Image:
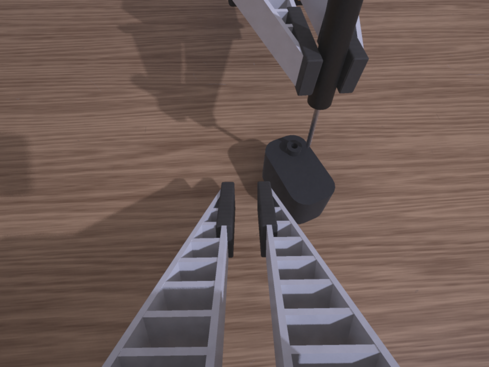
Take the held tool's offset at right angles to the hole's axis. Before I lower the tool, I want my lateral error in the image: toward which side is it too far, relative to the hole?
The right.

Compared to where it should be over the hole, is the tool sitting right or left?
right

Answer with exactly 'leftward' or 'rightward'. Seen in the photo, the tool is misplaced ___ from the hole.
rightward

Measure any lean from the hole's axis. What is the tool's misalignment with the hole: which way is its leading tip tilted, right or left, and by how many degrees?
Right, 3 degrees

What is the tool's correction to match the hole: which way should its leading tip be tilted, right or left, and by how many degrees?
Left, 3 degrees
